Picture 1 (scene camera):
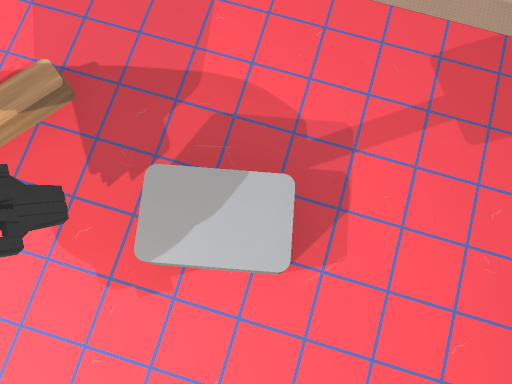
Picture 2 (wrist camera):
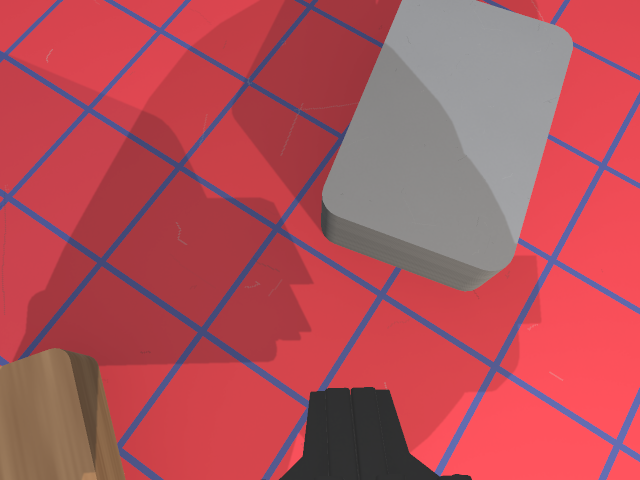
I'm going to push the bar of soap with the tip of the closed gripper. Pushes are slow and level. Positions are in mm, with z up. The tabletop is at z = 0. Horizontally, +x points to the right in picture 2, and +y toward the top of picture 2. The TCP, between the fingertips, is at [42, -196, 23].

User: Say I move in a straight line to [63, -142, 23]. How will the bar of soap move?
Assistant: It slides along with almost no turn.
